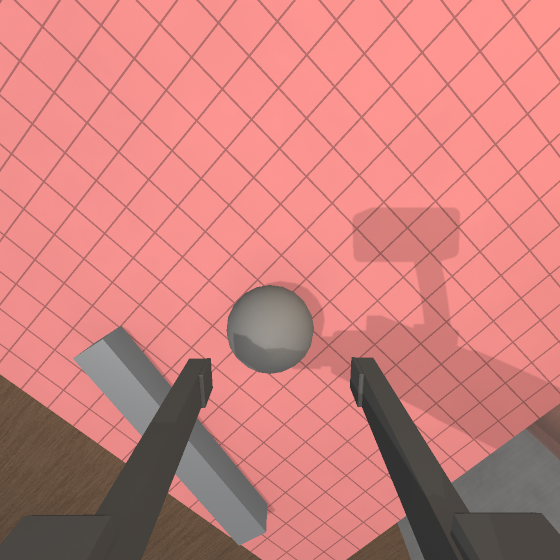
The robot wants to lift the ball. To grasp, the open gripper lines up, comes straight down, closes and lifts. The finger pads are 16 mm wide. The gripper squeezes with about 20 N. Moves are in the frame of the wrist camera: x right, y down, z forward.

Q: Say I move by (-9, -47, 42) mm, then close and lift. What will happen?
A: The fingers miss it, and close on air.
